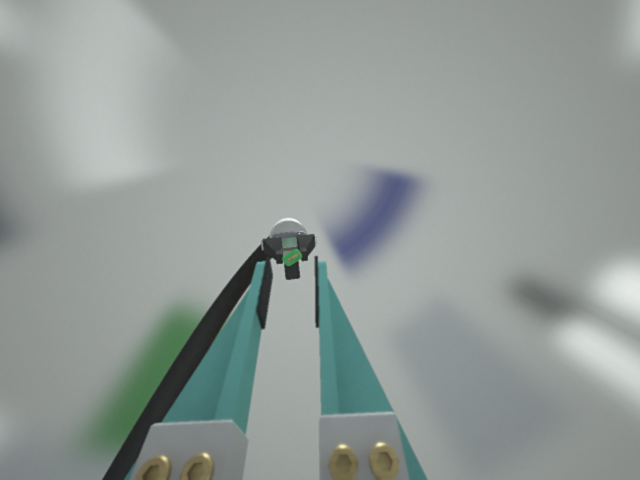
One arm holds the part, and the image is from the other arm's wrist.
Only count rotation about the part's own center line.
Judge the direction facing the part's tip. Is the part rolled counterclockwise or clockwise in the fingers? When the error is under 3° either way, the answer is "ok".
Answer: counterclockwise

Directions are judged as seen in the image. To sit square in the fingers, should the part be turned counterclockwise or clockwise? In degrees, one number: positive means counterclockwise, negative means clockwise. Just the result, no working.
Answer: -26

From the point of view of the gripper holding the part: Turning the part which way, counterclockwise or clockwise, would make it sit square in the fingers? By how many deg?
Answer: counterclockwise, 26°
